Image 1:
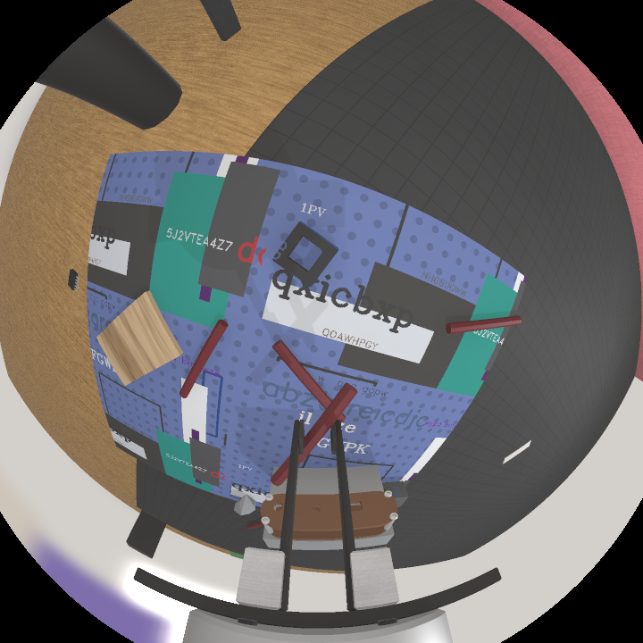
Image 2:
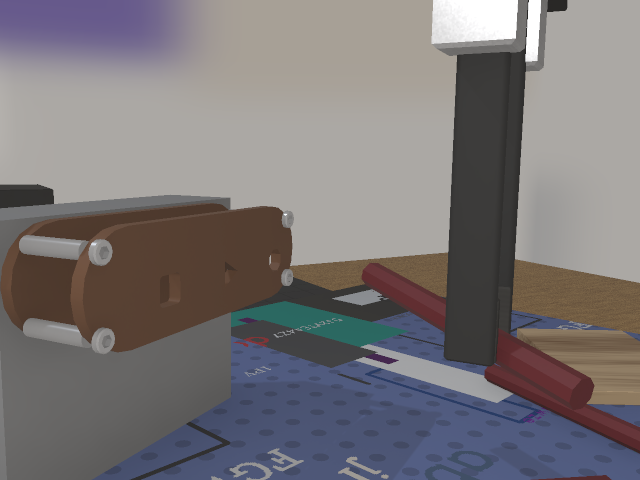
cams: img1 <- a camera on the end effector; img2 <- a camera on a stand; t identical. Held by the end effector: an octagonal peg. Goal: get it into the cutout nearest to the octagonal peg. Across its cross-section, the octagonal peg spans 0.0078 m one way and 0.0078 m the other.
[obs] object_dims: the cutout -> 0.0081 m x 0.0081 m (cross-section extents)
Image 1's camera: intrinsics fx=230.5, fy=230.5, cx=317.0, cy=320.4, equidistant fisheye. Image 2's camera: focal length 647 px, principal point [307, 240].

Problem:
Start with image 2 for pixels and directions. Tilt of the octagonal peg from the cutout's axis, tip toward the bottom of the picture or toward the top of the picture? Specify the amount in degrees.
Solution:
15.4° up
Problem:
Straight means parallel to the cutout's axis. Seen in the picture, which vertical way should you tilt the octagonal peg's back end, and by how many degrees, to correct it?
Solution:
Up, 15.4°
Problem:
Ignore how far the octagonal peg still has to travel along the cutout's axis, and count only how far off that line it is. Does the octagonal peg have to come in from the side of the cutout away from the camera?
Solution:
No
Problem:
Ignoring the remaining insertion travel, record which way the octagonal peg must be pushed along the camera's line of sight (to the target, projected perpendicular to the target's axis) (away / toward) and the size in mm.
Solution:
Away, 2.7 mm
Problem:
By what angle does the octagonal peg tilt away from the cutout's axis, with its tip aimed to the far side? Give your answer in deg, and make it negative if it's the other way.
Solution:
31.2
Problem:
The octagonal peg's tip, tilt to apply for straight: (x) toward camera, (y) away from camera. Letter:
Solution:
x
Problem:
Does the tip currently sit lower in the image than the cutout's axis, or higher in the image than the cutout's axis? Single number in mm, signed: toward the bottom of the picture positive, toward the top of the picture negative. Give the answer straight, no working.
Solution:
1.4
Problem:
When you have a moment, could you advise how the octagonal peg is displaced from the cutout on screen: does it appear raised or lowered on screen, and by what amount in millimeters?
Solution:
Lowered, 1.4 mm
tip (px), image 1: [275, 481]
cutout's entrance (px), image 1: [278, 506]
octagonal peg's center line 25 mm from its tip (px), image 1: [294, 459]
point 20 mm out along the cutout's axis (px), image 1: [274, 495]
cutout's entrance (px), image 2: [275, 260]
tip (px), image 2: [371, 273]
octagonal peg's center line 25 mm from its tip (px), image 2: [418, 300]
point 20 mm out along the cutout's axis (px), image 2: [324, 264]
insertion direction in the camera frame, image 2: [-0.89, -0.07, 0.44]
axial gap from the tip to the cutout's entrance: 39.0 mm
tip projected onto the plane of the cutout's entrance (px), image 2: [271, 263]
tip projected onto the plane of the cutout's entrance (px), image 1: [281, 505]
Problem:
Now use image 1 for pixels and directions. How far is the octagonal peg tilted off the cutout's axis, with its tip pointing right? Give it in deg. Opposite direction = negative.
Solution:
-34.5
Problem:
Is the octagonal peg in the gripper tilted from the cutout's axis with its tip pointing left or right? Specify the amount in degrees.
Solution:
34.5° left
